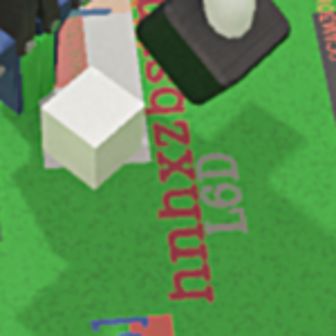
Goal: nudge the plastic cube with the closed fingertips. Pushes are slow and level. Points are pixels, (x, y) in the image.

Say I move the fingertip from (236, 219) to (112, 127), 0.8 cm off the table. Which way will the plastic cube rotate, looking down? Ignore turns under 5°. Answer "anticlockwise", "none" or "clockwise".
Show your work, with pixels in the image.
In the image, it goes mostly left.
The center of mass is at (92, 127). Projected to the push's height, it's at (92, 134).
The push's line passes above the center of mass.
Pushing left, above the center of mass, turns it counterclockwise.
Answer: anticlockwise
